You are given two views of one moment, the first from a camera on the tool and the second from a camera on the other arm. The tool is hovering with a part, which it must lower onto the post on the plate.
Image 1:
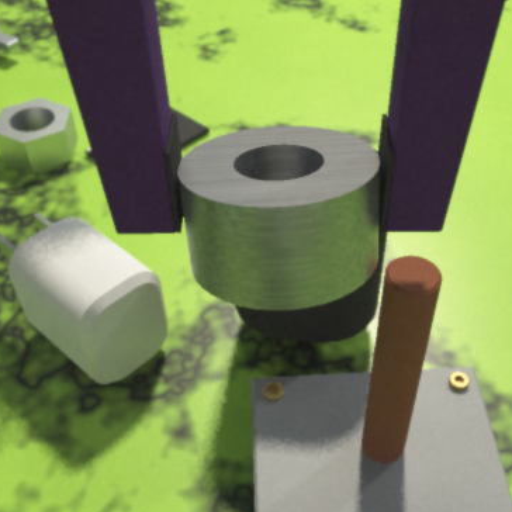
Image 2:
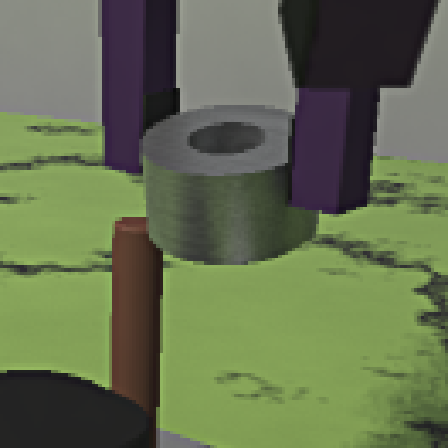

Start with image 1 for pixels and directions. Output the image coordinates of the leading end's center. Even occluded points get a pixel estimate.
(284, 258)

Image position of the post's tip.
(413, 273)

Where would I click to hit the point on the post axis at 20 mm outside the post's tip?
(429, 185)

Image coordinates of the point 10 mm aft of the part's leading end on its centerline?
(281, 206)

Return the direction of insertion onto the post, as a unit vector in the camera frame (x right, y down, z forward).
[-0.03, 0.69, 0.72]

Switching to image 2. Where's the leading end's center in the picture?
(232, 224)

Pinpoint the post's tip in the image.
(138, 222)

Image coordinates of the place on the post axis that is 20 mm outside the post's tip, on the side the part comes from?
(141, 125)

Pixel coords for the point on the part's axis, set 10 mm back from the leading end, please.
(229, 177)

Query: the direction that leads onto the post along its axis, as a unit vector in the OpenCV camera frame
[-0.02, 0.97, 0.23]

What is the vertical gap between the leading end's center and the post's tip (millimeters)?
3.9

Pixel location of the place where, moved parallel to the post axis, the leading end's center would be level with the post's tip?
(231, 244)

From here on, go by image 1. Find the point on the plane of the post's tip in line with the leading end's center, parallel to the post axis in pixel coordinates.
(284, 273)

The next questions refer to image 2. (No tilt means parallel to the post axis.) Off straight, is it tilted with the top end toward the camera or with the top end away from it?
Top toward

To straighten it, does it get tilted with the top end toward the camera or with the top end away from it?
Top away

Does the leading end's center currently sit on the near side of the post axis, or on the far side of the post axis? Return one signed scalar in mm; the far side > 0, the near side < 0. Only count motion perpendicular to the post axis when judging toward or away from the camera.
-14.0

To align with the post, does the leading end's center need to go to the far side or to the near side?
far side

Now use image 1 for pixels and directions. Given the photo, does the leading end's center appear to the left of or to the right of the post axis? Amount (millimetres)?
23.0 mm left

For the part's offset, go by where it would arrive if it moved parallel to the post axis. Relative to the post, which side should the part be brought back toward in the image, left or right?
Right
